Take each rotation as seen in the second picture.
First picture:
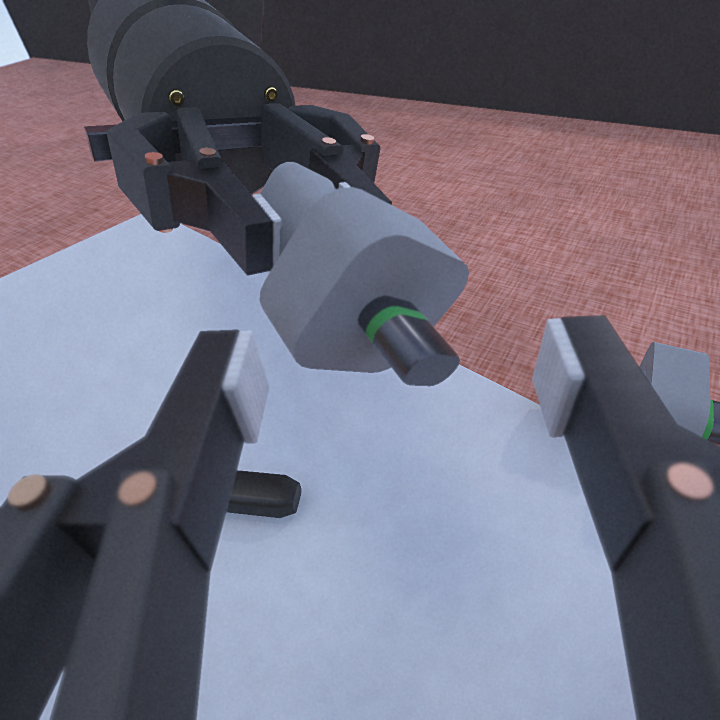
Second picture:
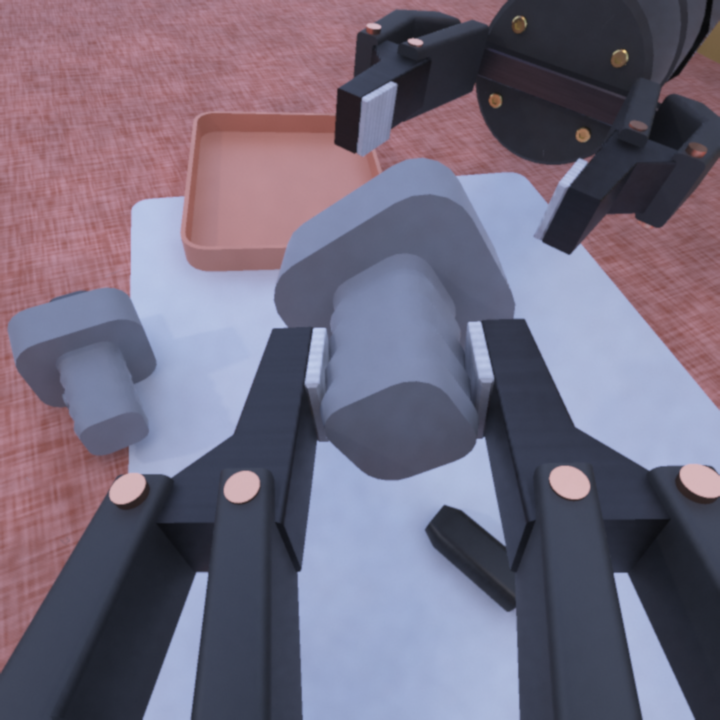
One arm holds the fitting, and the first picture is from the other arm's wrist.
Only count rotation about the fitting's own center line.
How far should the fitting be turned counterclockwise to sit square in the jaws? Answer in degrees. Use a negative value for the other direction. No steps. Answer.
-29
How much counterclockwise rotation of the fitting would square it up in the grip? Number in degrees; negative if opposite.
-29
